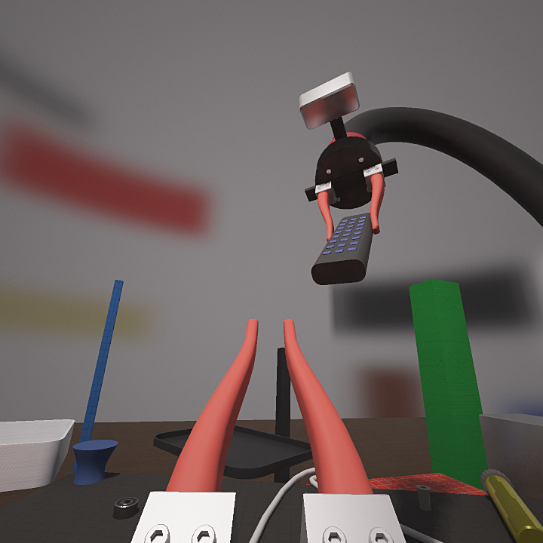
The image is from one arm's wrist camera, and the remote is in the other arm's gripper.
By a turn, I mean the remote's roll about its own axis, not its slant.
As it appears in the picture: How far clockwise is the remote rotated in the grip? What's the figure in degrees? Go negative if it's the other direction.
5

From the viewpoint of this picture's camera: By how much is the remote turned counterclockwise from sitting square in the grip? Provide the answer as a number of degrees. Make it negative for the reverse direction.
-5

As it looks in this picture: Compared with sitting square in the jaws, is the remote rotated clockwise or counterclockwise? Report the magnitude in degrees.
Clockwise, 5°
